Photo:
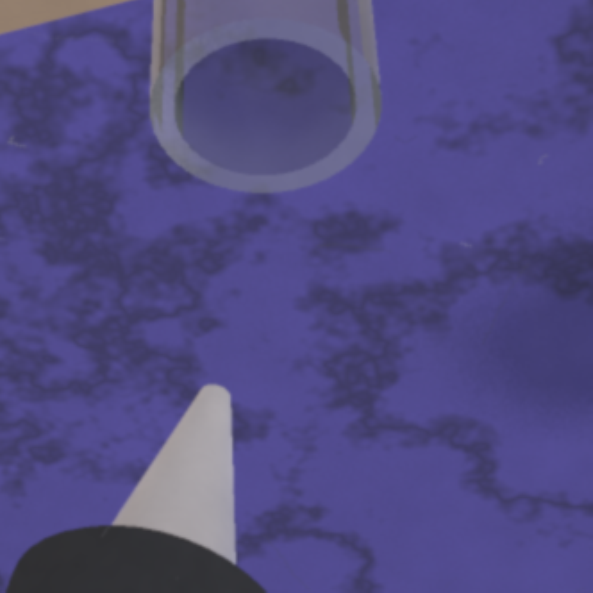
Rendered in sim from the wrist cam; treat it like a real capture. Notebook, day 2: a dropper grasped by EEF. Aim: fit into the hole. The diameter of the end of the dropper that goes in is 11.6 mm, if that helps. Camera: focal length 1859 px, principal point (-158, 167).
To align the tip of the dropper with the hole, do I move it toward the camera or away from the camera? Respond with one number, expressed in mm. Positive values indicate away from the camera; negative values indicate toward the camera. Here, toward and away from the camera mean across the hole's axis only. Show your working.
Tip at (215, 395), hole at (264, 109)
Gap along the axis ≈ 33.7 mm
Pushed straight in, it lands at (215, 113)
Its miss has a component of 3.8 px away from the camera
Scale that way ≈ 8.56 px/mm
Offset = 3.8 / 8.56 = 0.4 mm
Final answer: -0.4
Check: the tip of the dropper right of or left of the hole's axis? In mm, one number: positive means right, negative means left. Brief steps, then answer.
Tip at (215, 395), hole at (264, 109)
Gap along the axis ≈ 33.7 mm
Pushed straight in, it lands at (215, 113)
Its miss has a component of 48.8 px left
Scale that way ≈ 11.39 px/mm
Offset = 48.8 / 11.39 = 4.3 mm
Final answer: -4.3
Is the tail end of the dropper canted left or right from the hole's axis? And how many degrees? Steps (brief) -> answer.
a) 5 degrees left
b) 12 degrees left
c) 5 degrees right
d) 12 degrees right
Tip at (215, 395)
10 mm back along its center line: (187, 493)
If it were straight, that would be at (215, 498)
The difference has a component of 27.7 px left
At about 13.97 px/mm, that's 27.7 / 13.97 = 2.0 mm
Its tail end leans asin(2.0 / 10) = 12° that way, so its tip points right
Final answer: b
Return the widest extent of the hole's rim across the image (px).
182
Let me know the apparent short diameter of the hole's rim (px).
136
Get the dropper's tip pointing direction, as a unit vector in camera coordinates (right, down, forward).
[0.34, -0.63, 0.70]
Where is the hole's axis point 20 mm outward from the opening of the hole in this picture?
(268, 265)
